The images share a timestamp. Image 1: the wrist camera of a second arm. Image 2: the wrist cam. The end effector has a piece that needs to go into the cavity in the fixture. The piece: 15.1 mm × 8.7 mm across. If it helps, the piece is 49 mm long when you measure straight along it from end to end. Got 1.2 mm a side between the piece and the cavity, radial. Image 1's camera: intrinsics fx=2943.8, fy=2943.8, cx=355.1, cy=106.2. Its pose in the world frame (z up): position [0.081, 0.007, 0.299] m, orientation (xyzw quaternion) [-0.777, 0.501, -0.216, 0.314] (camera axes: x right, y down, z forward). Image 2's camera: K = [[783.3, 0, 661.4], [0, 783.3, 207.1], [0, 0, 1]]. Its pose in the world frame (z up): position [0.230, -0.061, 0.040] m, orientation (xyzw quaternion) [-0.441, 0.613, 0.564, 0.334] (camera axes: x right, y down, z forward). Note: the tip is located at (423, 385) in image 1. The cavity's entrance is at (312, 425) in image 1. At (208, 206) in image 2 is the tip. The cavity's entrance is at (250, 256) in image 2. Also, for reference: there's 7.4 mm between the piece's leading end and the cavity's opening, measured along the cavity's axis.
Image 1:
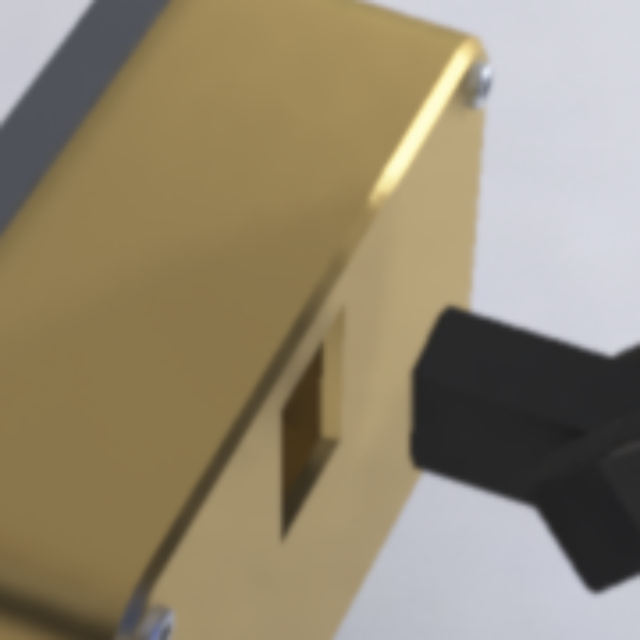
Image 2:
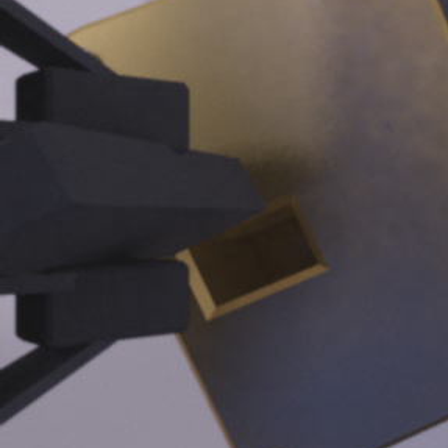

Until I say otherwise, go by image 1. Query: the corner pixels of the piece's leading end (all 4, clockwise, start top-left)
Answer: (438, 313), (436, 397), (409, 455), (410, 371)
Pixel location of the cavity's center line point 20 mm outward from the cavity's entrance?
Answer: (513, 498)
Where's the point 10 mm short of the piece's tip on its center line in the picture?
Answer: (524, 417)
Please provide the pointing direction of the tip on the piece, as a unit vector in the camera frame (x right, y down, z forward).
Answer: [-0.93, -0.28, 0.24]
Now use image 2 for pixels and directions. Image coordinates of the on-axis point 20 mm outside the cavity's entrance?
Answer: (198, 268)
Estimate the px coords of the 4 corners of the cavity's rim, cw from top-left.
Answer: (182, 246), (288, 203), (316, 265), (212, 309)
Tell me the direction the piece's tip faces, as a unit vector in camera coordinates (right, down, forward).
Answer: [-0.15, 0.01, 0.99]
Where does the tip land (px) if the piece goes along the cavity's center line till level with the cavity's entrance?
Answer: (227, 205)
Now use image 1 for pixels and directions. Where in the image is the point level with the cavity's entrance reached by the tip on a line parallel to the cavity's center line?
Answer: (351, 359)
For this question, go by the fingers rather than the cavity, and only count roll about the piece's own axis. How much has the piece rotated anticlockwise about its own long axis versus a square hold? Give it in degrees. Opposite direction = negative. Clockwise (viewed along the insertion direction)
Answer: 28
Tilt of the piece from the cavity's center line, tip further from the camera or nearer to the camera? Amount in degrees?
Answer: nearer, 1°
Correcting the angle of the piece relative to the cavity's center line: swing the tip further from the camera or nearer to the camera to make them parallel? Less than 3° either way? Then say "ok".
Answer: ok
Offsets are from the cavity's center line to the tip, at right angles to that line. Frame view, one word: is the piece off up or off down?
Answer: up
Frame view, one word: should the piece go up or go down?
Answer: down
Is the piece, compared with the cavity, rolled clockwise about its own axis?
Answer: no
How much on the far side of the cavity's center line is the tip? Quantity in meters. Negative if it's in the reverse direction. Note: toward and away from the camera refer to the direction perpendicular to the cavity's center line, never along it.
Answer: 0.0054
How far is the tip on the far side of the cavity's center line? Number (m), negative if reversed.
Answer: 0.0054
